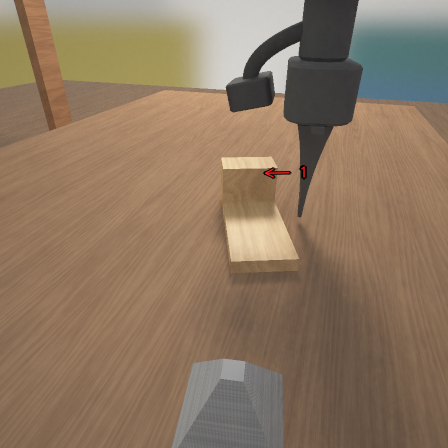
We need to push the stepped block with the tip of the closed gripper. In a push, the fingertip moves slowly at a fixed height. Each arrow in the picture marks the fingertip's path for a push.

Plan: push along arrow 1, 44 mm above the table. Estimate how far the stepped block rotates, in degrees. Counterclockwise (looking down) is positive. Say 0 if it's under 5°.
8
